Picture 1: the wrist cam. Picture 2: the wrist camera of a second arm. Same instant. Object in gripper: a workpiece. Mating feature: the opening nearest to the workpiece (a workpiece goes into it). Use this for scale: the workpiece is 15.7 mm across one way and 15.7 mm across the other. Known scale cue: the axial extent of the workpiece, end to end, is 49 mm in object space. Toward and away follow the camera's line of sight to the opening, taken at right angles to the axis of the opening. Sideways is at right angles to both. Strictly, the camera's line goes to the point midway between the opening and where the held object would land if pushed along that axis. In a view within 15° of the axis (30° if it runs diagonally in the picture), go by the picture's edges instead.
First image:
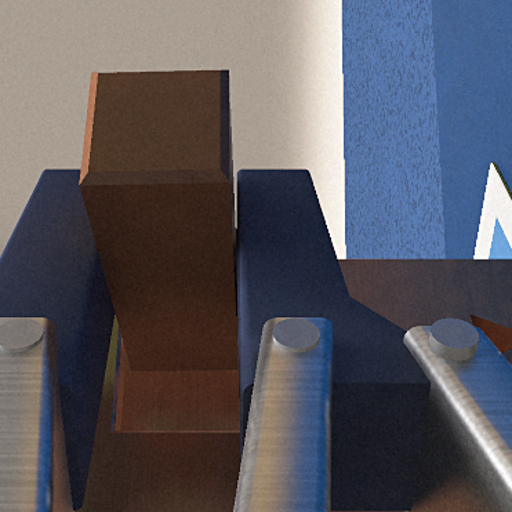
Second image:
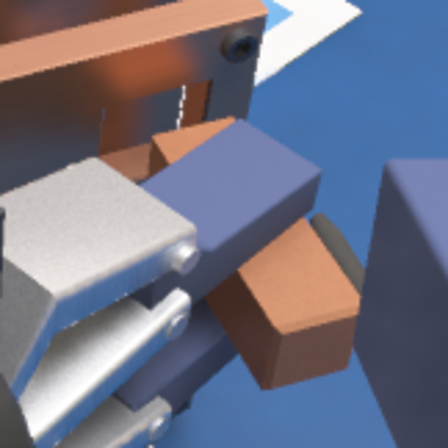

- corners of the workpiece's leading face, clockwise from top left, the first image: (143, 286), (231, 284), (232, 366), (139, 367)
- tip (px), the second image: (185, 155)
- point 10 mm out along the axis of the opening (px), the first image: (183, 334)
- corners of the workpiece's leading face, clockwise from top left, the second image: (154, 135), (225, 118), (216, 174), (147, 191)
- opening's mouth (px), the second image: (152, 136)
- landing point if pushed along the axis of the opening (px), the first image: (187, 344)
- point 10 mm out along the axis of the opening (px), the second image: (177, 173)
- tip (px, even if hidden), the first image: (186, 325)

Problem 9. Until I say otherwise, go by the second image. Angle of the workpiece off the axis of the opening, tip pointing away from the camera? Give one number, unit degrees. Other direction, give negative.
3

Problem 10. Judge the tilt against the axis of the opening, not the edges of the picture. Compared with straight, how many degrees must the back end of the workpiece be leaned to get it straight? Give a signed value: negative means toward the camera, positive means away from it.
+3°
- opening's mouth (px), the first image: (185, 365)

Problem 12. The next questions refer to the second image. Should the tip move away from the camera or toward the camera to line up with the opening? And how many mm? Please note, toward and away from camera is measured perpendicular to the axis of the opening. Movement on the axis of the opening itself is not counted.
toward, 2.0 mm
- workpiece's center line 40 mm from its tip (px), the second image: (288, 311)

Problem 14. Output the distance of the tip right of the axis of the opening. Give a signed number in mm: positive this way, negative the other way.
3.1

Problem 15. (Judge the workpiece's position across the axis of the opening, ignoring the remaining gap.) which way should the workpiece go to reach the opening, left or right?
left
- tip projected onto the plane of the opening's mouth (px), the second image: (170, 133)

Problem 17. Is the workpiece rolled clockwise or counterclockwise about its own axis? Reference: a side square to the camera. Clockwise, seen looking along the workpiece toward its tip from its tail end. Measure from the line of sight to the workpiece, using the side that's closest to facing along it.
clockwise

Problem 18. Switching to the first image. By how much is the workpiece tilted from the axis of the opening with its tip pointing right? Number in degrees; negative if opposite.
2

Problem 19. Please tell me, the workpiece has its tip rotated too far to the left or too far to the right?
Too far to the right.
